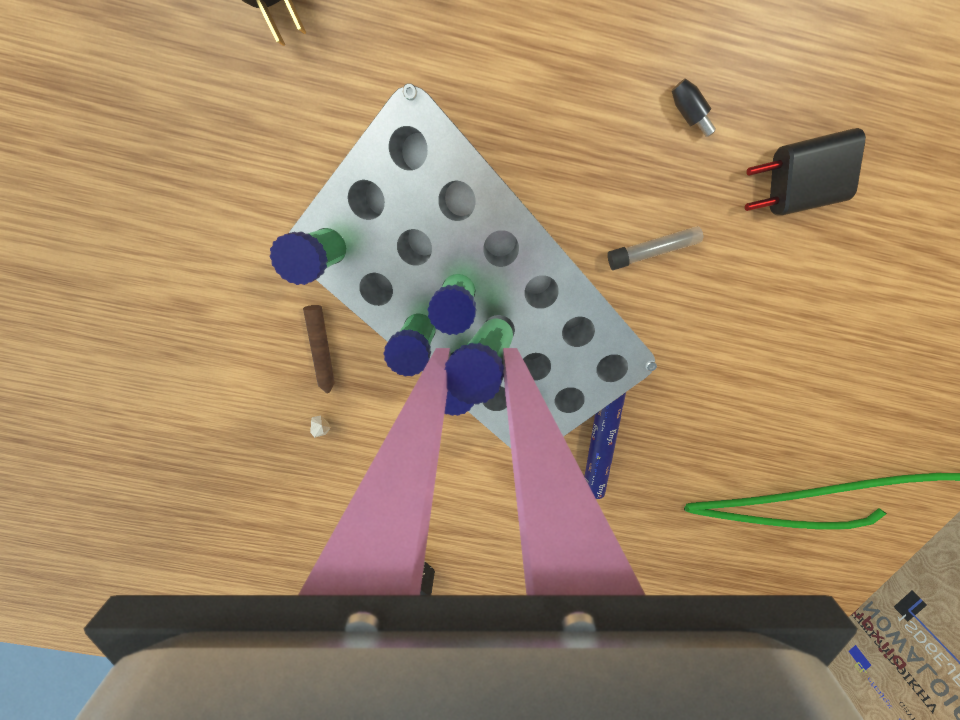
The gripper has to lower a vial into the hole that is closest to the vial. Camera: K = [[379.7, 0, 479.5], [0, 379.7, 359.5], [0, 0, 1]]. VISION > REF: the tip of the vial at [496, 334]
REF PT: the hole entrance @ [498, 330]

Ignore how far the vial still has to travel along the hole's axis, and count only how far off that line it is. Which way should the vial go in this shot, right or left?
It should go right.
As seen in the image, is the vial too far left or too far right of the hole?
Too far left
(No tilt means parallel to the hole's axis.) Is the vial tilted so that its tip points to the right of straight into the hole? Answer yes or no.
yes
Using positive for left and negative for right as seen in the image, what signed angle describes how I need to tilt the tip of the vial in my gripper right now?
8°
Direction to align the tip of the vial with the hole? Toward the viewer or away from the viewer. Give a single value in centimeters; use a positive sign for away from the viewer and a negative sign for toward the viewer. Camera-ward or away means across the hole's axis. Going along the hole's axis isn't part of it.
0.33
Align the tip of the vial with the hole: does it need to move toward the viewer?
No
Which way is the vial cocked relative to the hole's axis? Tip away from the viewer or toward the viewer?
Away
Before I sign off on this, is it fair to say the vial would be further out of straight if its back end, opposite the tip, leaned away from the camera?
No
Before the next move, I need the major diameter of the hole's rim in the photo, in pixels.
32
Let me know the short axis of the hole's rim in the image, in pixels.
30
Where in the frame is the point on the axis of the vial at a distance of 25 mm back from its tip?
[489, 346]
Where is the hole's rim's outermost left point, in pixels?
[482, 331]
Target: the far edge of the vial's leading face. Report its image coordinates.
[496, 348]
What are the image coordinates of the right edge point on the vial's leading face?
[511, 334]
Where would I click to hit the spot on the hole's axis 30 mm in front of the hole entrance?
[499, 351]
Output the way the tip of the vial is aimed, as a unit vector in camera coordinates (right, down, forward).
[0.18, -0.30, 0.94]
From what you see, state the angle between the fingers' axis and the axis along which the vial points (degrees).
15
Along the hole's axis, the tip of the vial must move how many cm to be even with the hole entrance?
1.46 cm
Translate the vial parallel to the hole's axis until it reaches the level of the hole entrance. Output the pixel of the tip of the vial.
[496, 325]
